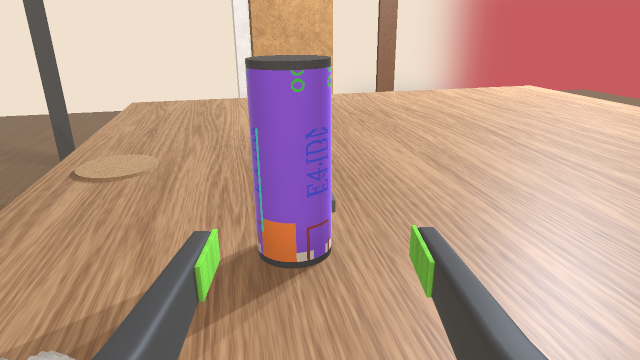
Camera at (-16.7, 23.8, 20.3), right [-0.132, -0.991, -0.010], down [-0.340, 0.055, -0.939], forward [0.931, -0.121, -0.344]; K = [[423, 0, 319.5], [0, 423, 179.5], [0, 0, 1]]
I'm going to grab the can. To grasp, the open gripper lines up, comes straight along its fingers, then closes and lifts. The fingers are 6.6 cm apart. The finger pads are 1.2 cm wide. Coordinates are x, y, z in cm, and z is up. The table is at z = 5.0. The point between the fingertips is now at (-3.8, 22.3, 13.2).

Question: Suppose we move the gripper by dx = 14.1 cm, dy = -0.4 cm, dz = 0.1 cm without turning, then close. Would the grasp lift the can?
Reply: Yes

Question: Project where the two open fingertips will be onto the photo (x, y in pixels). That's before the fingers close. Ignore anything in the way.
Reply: (244, 139) and (345, 137)

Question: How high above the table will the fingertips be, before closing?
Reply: 8.3 cm

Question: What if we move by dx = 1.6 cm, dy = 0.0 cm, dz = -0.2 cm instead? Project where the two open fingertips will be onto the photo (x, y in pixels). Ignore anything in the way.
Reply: (223, 228) and (395, 225)

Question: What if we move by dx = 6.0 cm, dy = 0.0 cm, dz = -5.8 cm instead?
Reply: (239, 286) and (365, 284)
